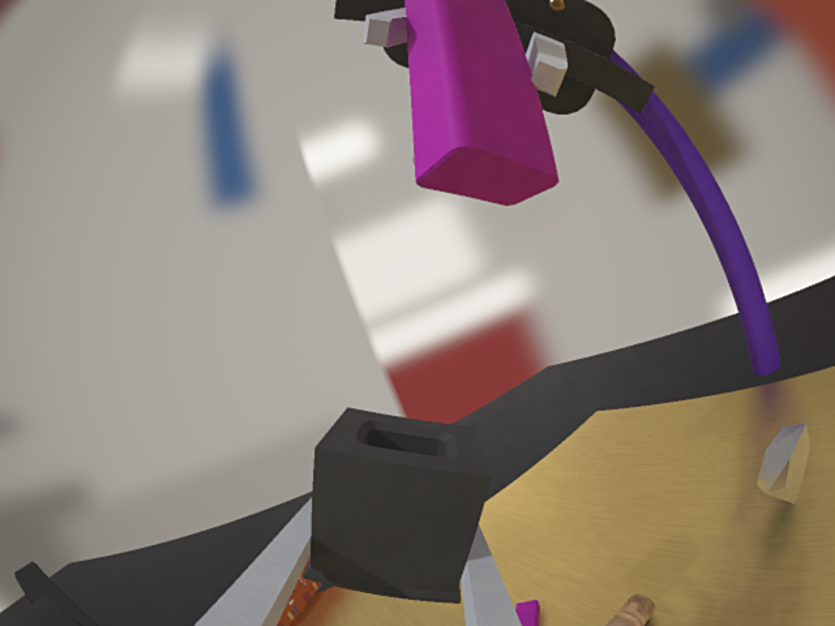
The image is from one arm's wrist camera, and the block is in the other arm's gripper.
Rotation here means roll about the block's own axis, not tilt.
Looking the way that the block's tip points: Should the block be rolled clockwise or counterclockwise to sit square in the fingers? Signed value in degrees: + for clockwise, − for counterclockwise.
27.7

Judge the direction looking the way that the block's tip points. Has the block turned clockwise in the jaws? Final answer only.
no

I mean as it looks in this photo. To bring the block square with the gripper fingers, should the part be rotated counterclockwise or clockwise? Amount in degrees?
counterclockwise, 27.7°
